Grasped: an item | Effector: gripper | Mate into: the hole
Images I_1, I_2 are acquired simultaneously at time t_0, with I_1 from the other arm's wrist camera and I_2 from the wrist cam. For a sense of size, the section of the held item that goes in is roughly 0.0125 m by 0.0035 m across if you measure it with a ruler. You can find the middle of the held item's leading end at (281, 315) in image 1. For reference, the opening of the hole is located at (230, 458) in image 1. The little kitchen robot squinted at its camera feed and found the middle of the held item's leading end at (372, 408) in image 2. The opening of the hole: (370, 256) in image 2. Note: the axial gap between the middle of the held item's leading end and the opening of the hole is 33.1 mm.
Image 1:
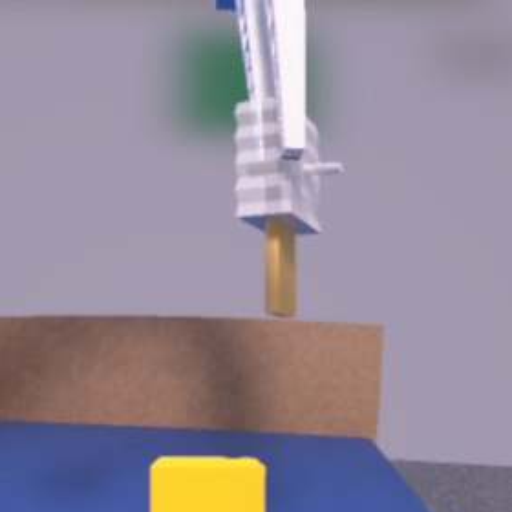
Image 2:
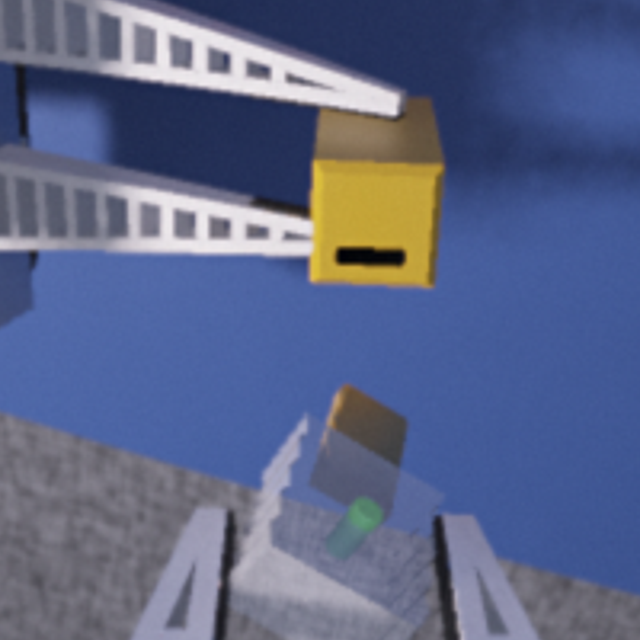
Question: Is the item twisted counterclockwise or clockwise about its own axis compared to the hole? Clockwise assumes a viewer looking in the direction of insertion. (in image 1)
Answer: clockwise
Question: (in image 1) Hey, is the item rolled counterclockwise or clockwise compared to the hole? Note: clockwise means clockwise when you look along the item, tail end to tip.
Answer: clockwise
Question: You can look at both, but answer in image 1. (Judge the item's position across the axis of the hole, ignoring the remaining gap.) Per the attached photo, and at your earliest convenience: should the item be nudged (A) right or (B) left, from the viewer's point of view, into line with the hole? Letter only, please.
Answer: B
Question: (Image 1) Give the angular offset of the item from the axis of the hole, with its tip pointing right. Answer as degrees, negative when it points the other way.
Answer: -1
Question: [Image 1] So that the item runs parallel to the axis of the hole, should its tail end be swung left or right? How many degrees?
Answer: left, 1°
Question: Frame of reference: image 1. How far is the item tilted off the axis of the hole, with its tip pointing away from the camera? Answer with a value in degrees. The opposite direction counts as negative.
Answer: 7
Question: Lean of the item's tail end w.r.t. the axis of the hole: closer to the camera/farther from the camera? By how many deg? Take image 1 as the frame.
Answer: closer, 7°
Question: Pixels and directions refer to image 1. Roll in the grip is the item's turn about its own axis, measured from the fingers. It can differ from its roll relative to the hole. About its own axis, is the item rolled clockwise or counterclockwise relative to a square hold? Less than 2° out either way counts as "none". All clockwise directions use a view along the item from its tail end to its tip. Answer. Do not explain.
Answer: clockwise
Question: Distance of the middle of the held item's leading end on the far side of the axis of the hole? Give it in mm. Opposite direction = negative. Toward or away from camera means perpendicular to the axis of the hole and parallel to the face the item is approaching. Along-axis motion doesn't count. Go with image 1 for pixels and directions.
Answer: 2
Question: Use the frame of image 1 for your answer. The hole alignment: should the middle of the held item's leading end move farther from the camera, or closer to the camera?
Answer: closer
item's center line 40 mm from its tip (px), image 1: (279, 152)
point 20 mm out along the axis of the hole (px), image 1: (231, 370)
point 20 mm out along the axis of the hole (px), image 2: (370, 305)
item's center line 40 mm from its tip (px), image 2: (333, 566)
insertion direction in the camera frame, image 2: [0.07, -0.48, 0.87]
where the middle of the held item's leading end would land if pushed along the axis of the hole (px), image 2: (372, 315)
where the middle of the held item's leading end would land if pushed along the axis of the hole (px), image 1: (281, 458)
